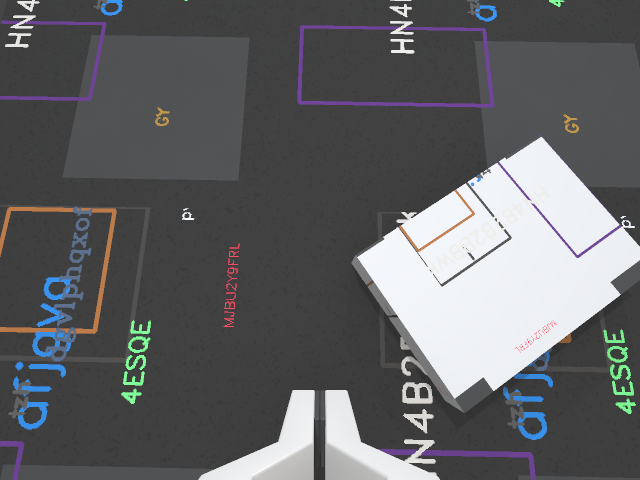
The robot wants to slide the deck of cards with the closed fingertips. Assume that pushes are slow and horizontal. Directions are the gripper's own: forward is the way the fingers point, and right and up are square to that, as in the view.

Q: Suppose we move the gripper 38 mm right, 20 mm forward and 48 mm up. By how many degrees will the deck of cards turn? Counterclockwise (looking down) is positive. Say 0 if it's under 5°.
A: -19

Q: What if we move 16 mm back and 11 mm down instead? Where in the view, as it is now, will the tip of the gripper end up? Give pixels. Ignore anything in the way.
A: [319, 476]

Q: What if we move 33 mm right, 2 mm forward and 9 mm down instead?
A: [411, 433]
